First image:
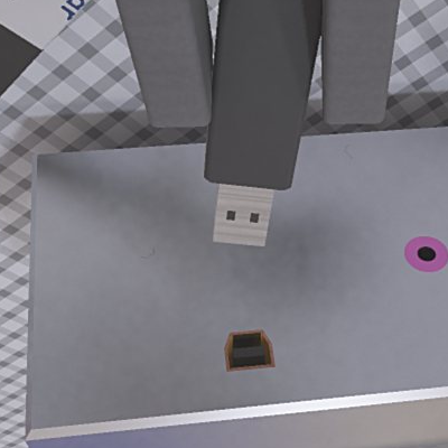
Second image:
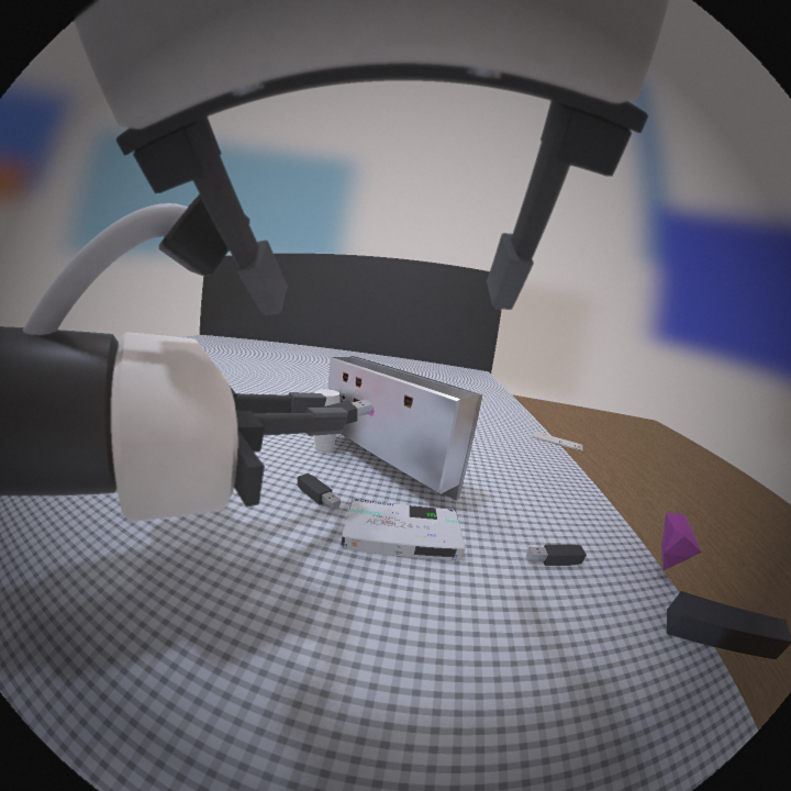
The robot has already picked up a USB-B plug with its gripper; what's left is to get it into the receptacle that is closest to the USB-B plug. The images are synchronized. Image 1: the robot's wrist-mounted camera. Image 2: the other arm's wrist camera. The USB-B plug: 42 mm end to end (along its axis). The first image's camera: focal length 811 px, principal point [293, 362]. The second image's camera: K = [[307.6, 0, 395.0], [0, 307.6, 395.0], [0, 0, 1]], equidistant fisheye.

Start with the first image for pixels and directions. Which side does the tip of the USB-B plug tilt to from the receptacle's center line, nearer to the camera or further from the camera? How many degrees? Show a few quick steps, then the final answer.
If it were straight, the USB-B plug would be seen about 39° from end-on
It's seen about 50° from end-on
Its rear end leans 50 - 39 = 11° further from the camera, so its tip points nearer to the camera
=> 11 degrees nearer

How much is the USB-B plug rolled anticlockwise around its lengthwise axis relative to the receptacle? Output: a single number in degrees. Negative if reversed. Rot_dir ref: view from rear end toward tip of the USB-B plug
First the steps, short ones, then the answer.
Across its tip, its midline runs from [213, 227] to [264, 232]
Matched to the receptacle, that would run from [213, 229] to [263, 230]
So it's rolled about 7° clockwise
=> -7

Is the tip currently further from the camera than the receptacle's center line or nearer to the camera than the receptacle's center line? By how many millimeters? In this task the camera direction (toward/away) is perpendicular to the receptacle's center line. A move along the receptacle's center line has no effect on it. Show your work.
The first image: tip at [238, 229], receptacle at [248, 349]
The second image: tip at [369, 406], receptacle at [408, 401]
Let g be the gap along the axis, d the offset away from the first image's camera, and s the offset to the right in the first image
s ≈ -1.4 mm
In the first image it looks 19.0 mm out along the axis: 0.51 g + 0.86 d + 0.01 s = 19.0
In the second image it looks -0.4 mm across the axis (down is positive): 0.89 d - 0.46 s = -0.4
Solving: g = 39.3 mm, d = -1.2 mm
=> 1.2 mm nearer

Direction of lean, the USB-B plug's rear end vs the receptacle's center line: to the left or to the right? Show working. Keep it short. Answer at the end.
Tip at [238, 229]
30 mm back along its center line: [263, 53]
If it were straight, that would be at [235, 77]
The difference has a component of 28.3 px to the right
At about 7.81 px/mm, that's 28.3 / 7.81 = 3.6 mm
Its rear end leans asin(3.6 / 30) = 7° that way, so its tip points to the left
=> right
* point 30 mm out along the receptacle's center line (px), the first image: [248, 259]
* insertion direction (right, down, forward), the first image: [-0.05, 0.50, 0.87]
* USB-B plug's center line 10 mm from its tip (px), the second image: [355, 410]
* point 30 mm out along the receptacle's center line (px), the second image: [377, 405]
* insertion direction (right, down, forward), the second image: [0.72, -0.08, 0.69]
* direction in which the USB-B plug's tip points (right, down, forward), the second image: [0.81, -0.20, 0.54]
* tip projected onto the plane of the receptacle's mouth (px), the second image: [409, 400]
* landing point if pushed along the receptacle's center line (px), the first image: [241, 355]
